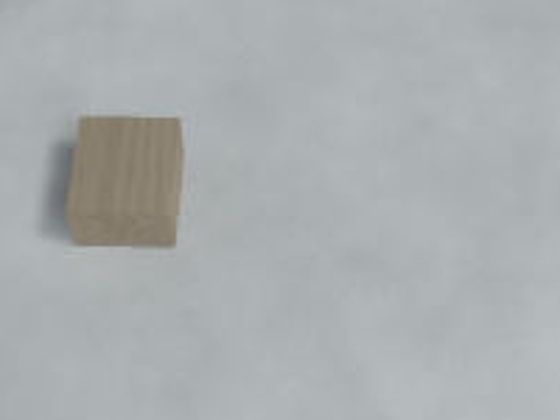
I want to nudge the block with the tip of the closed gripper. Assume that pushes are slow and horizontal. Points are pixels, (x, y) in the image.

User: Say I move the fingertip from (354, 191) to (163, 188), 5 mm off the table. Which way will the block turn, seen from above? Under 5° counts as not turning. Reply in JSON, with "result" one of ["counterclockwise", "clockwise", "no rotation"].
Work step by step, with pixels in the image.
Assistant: In the image, it goes mostly left.
The center of mass is at (127, 181). Projected to the push's height, it's at (128, 186).
The push's line passes through the center of mass.
Pushing left, through the center of mass, slides it with almost no turn.
Answer: {"result": "no rotation"}
